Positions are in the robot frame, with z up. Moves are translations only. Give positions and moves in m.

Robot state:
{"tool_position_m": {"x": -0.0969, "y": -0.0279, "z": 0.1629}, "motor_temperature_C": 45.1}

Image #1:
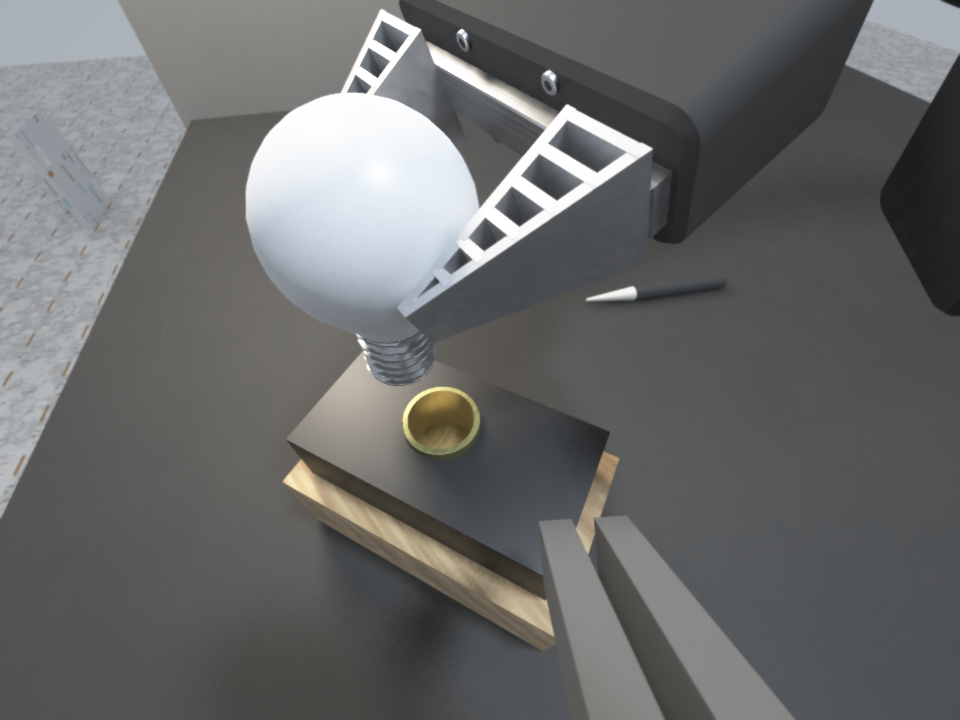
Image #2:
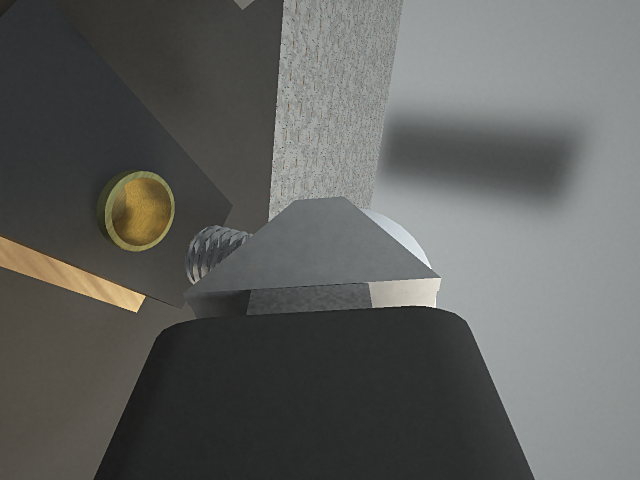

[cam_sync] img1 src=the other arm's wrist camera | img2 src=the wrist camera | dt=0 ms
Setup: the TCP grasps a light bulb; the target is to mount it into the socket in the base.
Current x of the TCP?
-0.0969 m

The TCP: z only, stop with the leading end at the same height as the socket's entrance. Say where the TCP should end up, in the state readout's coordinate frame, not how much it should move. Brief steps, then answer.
Now at {"x": -0.0969, "y": -0.0279, "z": 0.1629}
Move by {"x": 0.0000, "y": 0.0000, "z": -0.0212}
x: -0.0969 + 0.0000 = -0.0969
y: -0.0279 + 0.0000 = -0.0279
z: 0.1629 - 0.0212 = 0.1417
Answer: {"x": -0.0969, "y": -0.0279, "z": 0.1417}
